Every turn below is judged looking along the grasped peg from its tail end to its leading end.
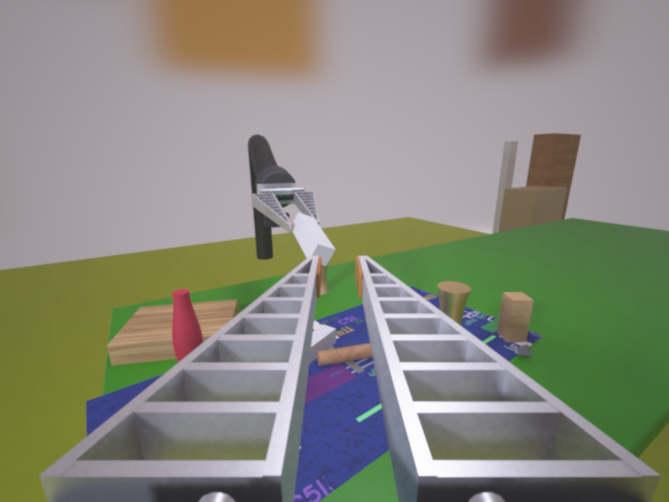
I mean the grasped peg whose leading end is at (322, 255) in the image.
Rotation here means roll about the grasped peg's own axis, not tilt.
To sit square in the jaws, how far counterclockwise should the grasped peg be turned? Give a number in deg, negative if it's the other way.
-23.8
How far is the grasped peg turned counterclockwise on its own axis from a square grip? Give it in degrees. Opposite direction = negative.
23.8
